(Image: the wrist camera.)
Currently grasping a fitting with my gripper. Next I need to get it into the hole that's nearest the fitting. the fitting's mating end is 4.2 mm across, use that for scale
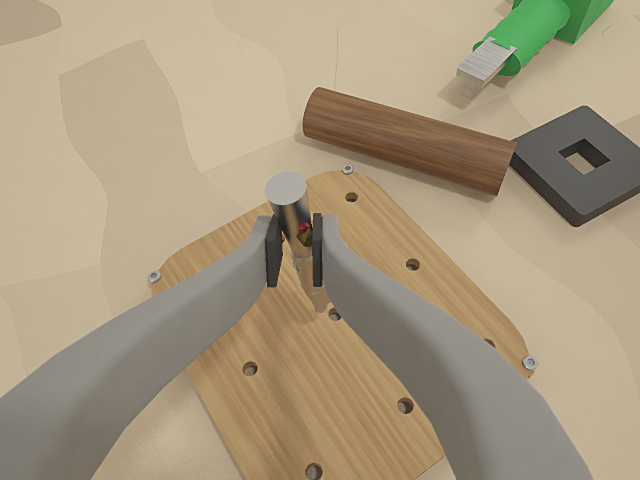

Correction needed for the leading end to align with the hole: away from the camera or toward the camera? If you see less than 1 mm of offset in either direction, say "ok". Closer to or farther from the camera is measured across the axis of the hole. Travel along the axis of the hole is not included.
away
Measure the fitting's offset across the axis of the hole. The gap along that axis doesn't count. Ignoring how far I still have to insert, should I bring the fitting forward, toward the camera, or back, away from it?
I should bring it back.
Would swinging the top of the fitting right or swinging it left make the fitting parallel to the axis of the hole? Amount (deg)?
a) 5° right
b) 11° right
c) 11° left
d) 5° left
a
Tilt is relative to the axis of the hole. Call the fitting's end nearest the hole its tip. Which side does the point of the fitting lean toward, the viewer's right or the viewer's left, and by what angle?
The viewer's right, 5°
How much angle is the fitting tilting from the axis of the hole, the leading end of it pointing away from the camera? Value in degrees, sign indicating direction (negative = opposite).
0
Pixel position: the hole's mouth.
x=335, y=313
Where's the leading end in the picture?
x=320, y=307
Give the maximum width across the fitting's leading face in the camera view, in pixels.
14 px
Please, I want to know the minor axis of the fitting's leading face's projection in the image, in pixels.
12 px
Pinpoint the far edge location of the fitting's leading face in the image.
x=320, y=301
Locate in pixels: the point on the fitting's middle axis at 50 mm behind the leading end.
x=292, y=211
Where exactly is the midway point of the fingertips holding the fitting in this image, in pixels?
x=297, y=234
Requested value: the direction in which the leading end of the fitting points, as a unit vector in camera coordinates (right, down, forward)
[0.13, 0.55, 0.83]
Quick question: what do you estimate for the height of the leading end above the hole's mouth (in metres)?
0.0104 m
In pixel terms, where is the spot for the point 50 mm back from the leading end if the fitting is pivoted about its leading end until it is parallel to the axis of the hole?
x=309, y=210
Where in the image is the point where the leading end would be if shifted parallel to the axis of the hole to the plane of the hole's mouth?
x=322, y=321
